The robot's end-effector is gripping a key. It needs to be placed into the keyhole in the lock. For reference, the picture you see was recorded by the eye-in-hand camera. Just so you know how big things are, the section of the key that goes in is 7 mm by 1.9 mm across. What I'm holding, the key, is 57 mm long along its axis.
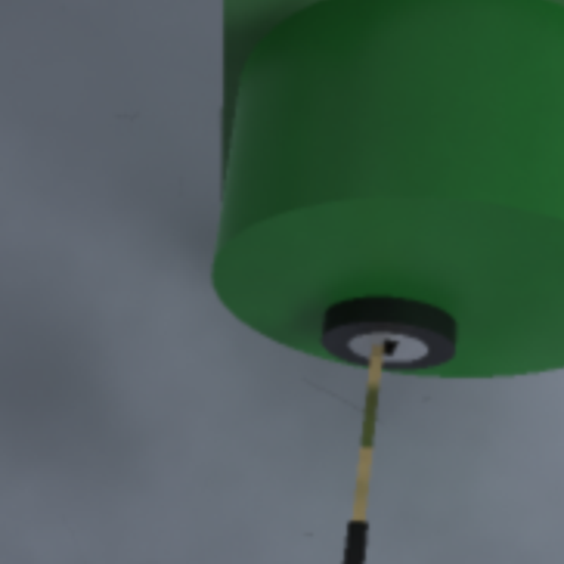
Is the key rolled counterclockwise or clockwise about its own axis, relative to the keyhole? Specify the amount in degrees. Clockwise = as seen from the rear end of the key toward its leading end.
Unclear from this view: somewhere between 6° clockwise and 28° counterclockwise. A closer look or another angle would help.

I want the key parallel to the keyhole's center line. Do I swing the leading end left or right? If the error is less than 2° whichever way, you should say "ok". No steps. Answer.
ok

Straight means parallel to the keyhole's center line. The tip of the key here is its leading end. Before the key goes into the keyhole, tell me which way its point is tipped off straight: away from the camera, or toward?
Away

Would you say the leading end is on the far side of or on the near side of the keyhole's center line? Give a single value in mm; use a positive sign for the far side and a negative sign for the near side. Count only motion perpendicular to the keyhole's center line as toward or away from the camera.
0
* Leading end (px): (377, 347)
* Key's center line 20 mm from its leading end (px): (364, 464)
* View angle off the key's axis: 66°
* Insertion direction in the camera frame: [0.06, -0.94, 0.33]
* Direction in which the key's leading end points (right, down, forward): [0.08, -0.92, 0.40]
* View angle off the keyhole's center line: 70°
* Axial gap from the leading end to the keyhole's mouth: 0 mm
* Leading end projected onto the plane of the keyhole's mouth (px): (377, 346)
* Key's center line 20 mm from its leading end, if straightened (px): (367, 467)
